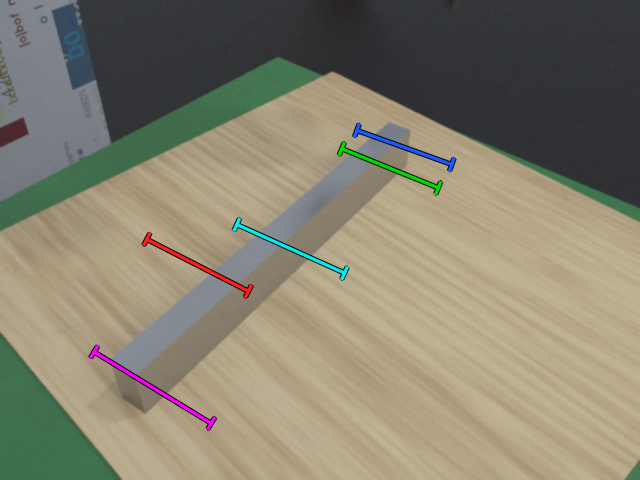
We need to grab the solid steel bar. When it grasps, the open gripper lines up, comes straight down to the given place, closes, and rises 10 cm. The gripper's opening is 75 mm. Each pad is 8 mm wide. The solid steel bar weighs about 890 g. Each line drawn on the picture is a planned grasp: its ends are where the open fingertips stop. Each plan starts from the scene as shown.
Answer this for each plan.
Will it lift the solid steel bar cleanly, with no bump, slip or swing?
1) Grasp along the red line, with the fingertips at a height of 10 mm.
No
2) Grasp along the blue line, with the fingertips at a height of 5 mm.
No
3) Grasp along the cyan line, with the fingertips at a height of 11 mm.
Yes
